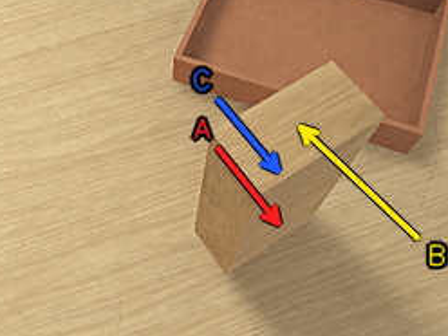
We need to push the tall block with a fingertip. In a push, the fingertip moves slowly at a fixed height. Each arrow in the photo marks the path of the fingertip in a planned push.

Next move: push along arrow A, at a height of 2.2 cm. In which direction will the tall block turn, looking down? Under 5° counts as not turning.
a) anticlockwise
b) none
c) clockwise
c
